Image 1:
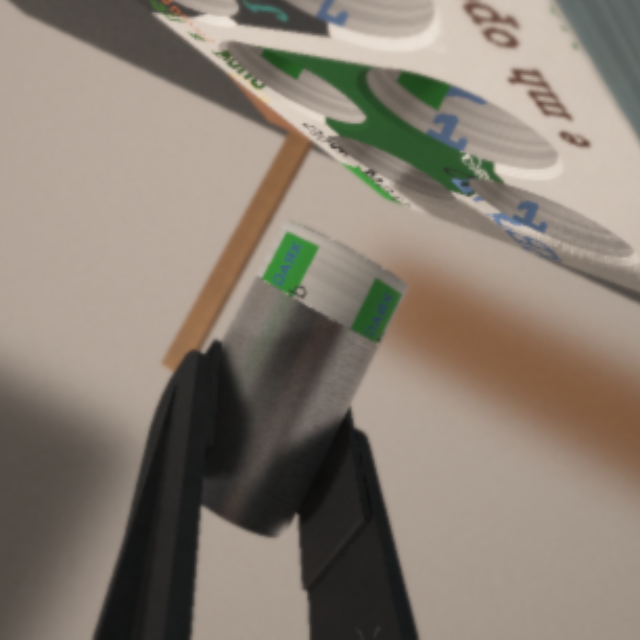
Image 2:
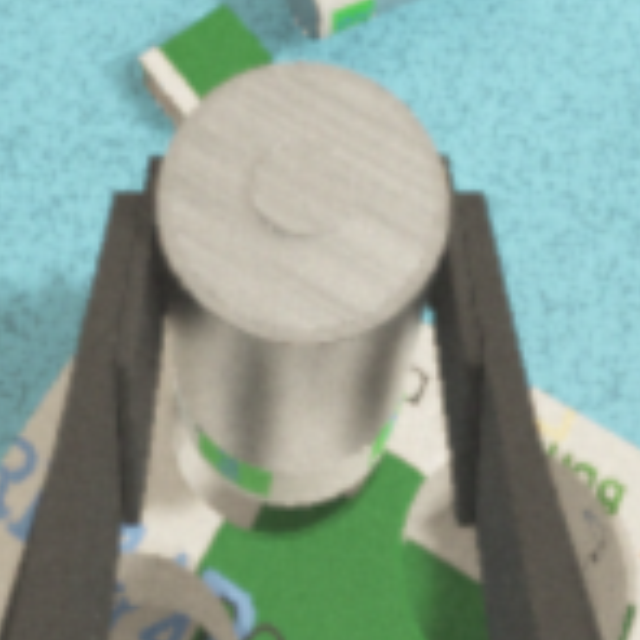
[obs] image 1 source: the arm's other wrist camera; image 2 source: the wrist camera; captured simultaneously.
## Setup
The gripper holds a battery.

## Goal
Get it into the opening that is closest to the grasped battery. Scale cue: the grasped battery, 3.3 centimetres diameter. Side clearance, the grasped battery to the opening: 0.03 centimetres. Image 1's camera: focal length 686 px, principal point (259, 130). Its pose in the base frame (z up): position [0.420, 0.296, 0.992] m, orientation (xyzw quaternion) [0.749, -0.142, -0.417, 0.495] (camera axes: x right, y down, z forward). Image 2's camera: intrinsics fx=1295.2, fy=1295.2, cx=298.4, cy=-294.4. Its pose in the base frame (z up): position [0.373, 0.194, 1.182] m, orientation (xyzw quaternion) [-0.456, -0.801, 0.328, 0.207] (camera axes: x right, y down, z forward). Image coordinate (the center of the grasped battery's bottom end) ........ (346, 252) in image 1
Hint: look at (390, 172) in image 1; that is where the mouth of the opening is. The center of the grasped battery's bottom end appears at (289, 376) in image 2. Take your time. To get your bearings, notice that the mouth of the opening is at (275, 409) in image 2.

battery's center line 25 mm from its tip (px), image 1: (297, 346)
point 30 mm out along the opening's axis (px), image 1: (335, 279)
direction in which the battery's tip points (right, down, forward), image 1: [0.48, -0.86, 0.17]
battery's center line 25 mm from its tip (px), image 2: (294, 312)
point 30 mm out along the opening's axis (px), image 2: (279, 340)
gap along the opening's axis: 23.2 mm
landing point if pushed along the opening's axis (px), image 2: (285, 428)
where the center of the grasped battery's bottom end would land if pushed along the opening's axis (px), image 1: (389, 169)
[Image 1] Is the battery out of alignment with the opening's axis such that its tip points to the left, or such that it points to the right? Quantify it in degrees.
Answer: 0.2 degrees left
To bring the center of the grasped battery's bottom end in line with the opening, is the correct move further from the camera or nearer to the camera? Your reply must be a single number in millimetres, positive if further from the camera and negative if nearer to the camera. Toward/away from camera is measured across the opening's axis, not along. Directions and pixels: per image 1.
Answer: 3.1
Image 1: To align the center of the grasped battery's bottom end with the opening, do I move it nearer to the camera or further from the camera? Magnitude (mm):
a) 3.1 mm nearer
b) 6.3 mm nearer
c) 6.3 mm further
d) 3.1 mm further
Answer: d
